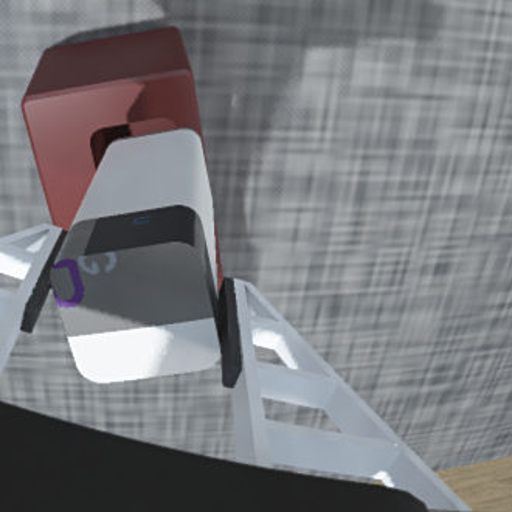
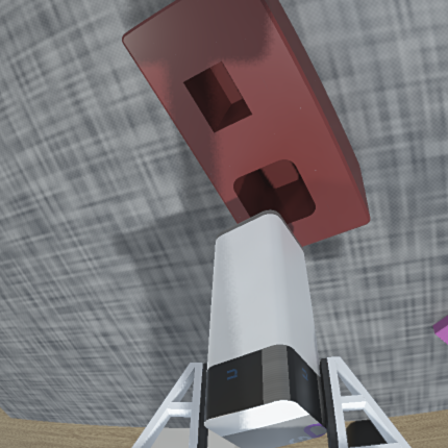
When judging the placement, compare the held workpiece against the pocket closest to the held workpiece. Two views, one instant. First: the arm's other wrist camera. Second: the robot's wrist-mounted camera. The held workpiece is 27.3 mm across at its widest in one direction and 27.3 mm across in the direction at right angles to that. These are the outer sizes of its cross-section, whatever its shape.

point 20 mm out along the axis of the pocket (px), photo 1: (139, 192)
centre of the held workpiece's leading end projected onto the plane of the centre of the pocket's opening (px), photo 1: (156, 143)
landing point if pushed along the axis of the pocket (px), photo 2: (266, 213)
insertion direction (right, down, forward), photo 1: [-0.10, -0.39, 0.91]
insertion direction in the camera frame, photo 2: [0.16, -0.61, 0.78]
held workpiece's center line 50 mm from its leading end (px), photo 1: (146, 255)
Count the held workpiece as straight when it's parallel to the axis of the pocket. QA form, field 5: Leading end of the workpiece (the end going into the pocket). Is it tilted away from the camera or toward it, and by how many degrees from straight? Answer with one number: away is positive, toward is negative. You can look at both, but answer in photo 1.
8.7°
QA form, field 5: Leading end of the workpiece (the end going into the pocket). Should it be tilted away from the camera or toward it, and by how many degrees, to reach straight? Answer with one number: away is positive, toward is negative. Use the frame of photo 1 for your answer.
-8.7°
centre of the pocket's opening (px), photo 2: (274, 196)
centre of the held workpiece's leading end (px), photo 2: (260, 245)
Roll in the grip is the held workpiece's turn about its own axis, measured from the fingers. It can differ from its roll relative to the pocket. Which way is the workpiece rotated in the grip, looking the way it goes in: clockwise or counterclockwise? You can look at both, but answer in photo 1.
counterclockwise
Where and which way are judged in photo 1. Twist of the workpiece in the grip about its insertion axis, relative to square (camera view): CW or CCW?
CCW
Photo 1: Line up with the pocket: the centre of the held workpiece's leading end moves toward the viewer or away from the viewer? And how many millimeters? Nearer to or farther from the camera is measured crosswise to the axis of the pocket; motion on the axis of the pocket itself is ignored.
away, 6.7 mm
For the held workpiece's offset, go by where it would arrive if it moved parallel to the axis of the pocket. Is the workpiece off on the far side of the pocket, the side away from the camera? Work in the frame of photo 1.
No
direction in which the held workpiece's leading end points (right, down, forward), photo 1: [0.00, -0.26, 0.97]
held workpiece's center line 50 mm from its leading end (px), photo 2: (264, 353)
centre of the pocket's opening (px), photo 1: (138, 163)
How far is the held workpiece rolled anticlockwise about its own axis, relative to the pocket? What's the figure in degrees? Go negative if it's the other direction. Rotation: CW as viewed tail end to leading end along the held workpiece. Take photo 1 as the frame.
2.3
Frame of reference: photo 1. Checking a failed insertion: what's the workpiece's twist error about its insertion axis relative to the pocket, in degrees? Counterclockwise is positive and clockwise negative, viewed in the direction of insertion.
2.3°
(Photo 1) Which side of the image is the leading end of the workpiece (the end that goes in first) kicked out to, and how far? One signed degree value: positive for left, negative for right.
-5.5°
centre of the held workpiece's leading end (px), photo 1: (160, 177)
